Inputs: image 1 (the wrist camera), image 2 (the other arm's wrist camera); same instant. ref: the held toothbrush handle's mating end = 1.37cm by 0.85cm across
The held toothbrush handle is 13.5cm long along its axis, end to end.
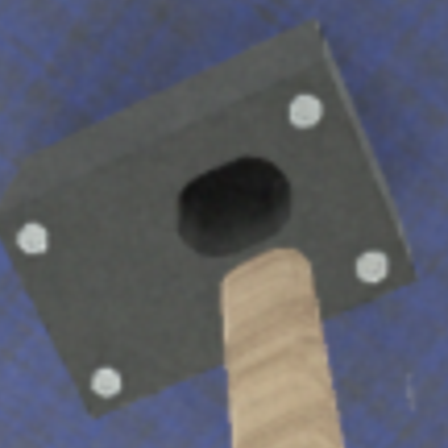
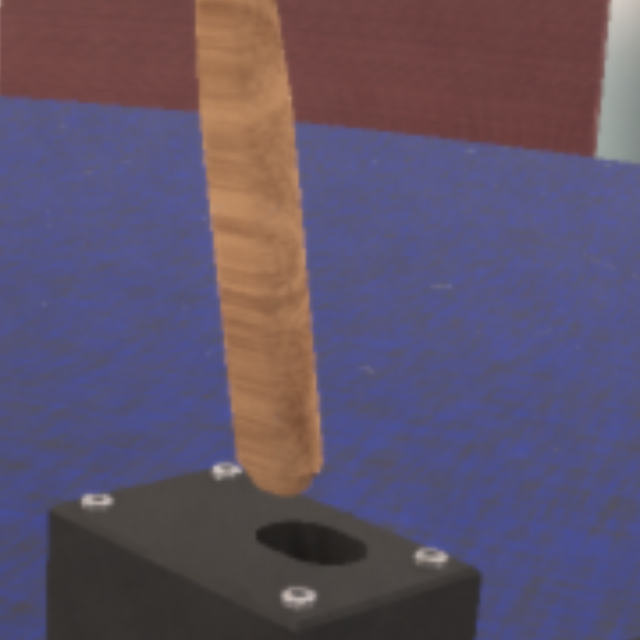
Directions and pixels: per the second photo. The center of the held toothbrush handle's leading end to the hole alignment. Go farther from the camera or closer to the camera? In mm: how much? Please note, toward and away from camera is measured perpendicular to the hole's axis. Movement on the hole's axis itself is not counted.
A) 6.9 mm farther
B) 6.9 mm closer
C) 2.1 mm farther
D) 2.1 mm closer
A
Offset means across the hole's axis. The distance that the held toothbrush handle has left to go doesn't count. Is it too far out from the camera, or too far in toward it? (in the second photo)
Too far in toward the camera, 6.9 mm.
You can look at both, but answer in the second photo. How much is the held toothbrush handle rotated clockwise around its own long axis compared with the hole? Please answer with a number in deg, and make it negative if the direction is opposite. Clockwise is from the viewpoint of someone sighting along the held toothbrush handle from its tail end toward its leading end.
-4
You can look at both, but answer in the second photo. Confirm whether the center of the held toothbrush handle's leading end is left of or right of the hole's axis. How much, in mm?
Left, 4.8 mm
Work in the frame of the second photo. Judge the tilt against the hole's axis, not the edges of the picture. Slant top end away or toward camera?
away
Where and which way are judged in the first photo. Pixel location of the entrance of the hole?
(233, 207)
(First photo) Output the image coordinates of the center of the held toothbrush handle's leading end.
(264, 270)
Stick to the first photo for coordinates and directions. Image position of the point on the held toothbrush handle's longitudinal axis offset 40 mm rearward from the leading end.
(282, 407)
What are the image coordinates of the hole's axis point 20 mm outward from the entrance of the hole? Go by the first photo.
(230, 241)
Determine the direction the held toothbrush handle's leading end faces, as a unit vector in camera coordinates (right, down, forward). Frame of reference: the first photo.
[0.03, -0.56, 0.83]
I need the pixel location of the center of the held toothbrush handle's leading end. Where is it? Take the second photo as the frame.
(282, 485)
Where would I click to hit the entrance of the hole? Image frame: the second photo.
(312, 542)
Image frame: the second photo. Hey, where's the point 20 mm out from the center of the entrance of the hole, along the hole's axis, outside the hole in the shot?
(320, 413)
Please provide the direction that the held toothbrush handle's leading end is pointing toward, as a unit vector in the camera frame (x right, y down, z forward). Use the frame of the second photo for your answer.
[0.09, 0.86, 0.50]
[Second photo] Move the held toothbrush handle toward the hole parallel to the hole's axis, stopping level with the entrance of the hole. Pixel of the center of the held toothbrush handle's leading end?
(277, 557)
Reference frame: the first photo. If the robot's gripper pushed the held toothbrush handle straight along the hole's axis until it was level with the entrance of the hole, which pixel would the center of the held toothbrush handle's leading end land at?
(264, 251)
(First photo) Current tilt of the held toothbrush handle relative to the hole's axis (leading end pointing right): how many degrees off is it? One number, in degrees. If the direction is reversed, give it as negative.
-4
